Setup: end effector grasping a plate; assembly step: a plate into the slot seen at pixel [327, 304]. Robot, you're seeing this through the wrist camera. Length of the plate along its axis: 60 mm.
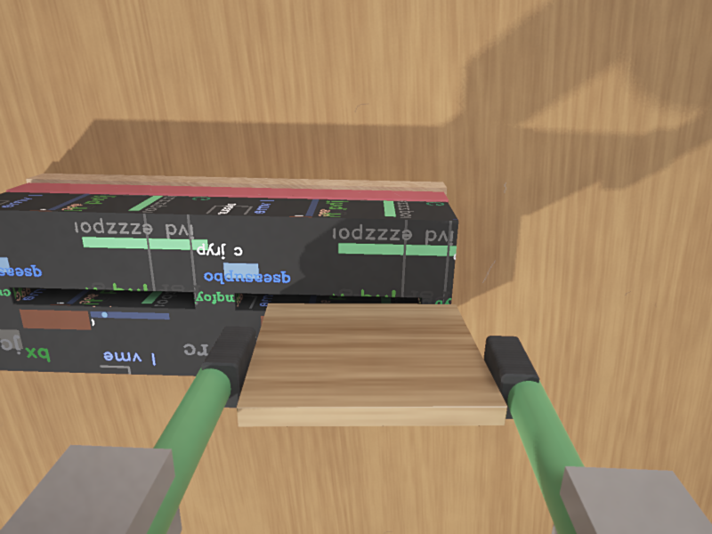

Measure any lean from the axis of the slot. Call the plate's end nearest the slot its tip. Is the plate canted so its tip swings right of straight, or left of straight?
Left

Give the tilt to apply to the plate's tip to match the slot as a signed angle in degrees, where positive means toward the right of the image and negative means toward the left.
+3°

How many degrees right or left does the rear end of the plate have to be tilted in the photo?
3° left.

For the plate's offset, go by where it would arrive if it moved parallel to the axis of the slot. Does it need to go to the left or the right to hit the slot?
left
